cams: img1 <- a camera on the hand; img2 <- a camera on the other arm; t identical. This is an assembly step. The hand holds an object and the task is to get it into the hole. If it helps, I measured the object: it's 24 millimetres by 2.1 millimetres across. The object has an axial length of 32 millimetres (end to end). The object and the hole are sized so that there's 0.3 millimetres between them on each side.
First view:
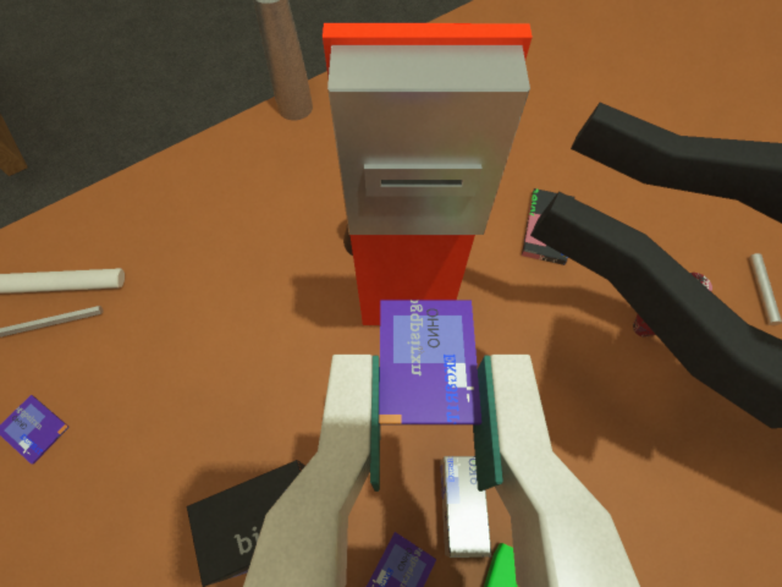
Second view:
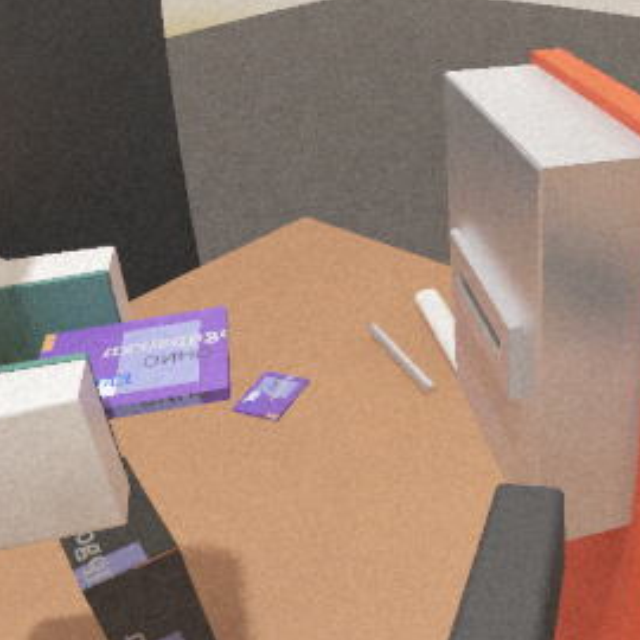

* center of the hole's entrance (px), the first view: [421, 183]
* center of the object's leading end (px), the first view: [425, 301]
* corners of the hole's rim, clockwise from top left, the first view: [381, 180], [462, 180], [461, 185], [381, 185]
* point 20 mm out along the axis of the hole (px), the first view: [423, 238]
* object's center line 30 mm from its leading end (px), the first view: [429, 415]
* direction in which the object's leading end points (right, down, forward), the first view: [0.00, -0.90, 0.45]
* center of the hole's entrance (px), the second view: [476, 308]
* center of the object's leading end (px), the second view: [228, 349]
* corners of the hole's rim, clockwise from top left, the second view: [457, 267], [499, 340], [499, 355], [457, 280]
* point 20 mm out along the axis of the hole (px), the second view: [353, 328]
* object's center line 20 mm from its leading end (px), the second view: [105, 369]
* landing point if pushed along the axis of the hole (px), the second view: [476, 308]
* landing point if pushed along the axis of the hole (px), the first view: [421, 183]
